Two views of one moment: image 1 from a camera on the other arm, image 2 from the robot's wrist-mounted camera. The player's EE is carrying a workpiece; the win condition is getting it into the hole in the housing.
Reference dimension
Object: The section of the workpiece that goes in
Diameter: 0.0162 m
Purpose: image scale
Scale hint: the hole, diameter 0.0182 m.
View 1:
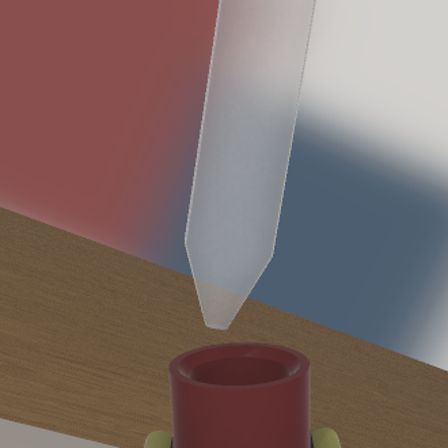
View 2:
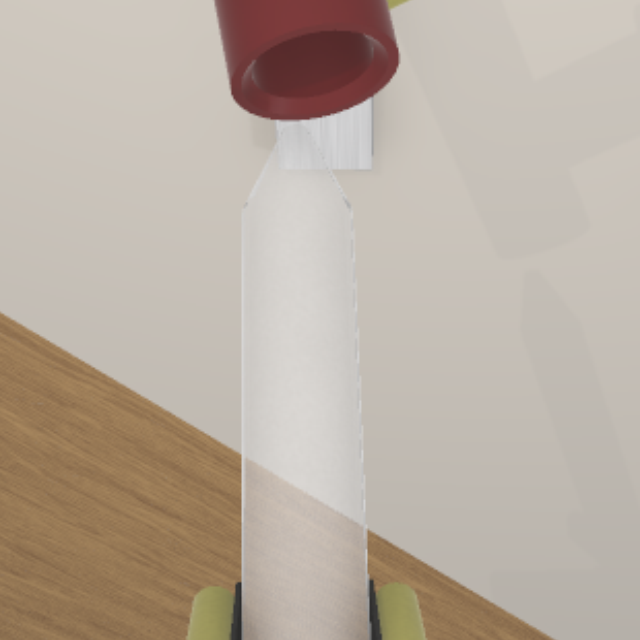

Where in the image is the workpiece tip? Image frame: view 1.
(216, 326)
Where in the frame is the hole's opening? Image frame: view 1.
(239, 363)
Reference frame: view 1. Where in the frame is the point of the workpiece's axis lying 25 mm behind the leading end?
(237, 190)
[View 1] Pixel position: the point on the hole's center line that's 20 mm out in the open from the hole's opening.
(235, 252)
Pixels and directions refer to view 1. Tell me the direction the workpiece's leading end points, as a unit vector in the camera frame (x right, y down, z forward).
[-0.16, 0.97, 0.19]
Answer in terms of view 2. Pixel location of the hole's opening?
(315, 75)
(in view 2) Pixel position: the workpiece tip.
(295, 132)
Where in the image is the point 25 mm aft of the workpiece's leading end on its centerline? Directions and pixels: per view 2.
(298, 279)
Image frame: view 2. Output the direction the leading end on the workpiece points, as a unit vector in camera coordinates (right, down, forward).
[-0.02, -0.93, 0.37]
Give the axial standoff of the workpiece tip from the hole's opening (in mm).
5.2 mm
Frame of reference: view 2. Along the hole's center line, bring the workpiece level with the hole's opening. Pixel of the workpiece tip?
(289, 101)
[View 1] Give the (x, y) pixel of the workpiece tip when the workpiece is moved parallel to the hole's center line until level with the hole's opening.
(217, 353)
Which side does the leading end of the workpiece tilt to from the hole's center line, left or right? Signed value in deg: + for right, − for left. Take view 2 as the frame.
+8
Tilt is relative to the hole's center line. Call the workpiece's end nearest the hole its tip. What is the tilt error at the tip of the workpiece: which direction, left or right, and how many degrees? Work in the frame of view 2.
Right, 8°
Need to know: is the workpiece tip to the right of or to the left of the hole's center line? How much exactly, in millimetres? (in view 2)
left, 4.5 mm
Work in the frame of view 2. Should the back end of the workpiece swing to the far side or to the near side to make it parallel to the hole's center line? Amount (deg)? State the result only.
far side, 9°
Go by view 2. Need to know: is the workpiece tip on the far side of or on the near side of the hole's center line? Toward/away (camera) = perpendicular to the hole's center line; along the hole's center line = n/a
far side
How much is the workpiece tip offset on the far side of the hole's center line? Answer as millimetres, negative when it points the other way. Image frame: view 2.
+5.8
